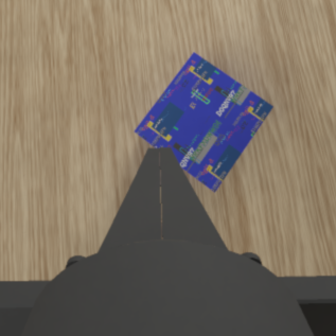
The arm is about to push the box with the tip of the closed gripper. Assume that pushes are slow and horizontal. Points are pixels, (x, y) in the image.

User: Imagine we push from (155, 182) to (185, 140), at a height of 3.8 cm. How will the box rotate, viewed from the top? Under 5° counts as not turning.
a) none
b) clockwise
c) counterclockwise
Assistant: a
